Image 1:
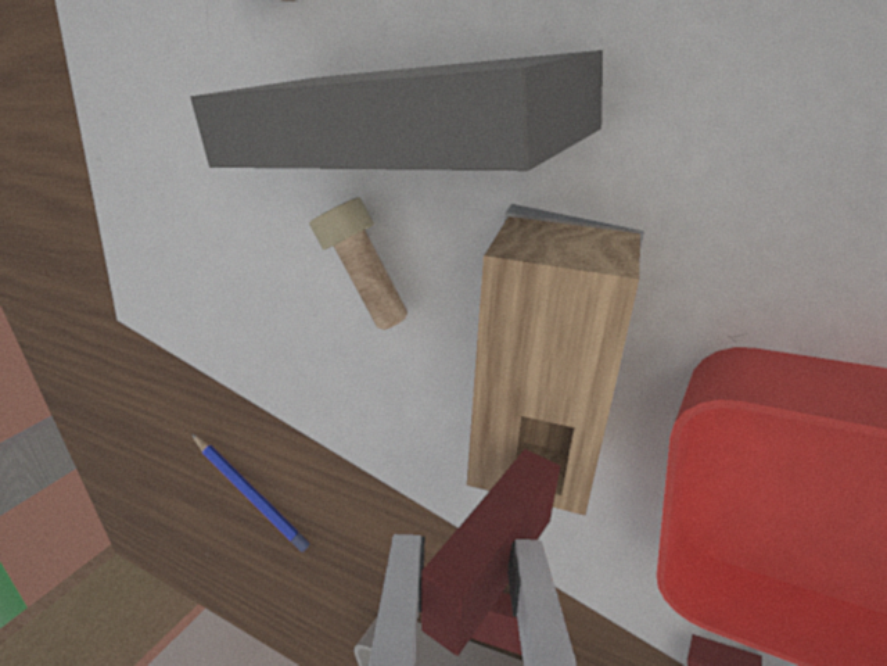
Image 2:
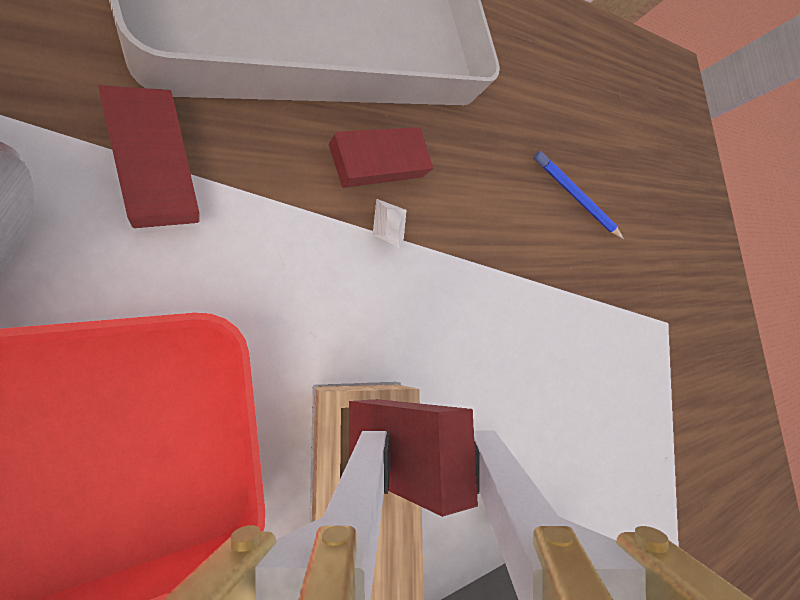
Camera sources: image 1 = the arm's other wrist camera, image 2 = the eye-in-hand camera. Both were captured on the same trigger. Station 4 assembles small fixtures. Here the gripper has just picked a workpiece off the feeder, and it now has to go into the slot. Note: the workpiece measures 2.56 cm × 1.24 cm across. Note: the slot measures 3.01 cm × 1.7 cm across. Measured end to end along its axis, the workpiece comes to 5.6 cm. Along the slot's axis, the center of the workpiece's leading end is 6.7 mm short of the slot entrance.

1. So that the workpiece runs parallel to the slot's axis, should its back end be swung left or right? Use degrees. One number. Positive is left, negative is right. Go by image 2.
18

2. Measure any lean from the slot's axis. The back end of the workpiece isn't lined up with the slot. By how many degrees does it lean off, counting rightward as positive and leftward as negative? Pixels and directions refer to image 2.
+18°

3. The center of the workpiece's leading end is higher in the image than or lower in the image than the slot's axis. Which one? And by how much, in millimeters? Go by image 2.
higher, 5.7 mm

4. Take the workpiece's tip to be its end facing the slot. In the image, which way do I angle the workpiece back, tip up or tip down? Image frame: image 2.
Tip up

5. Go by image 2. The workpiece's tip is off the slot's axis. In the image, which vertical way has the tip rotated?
Down
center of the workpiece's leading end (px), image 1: (539, 484)
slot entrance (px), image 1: (542, 457)
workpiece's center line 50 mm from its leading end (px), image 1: (452, 599)
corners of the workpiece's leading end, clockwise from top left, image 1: (527, 449), (559, 464), (549, 517), (520, 501)
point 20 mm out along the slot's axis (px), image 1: (532, 501)
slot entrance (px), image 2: (361, 445)
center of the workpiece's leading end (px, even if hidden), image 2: (362, 433)
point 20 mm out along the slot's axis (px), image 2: (370, 457)
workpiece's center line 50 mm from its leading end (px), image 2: (445, 456)
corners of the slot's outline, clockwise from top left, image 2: (340, 407), (382, 406), (382, 483), (339, 487)
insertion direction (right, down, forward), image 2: [-0.25, 0.16, 0.95]
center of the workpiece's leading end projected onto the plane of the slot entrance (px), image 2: (360, 431)
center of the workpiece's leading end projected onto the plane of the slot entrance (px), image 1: (542, 470)
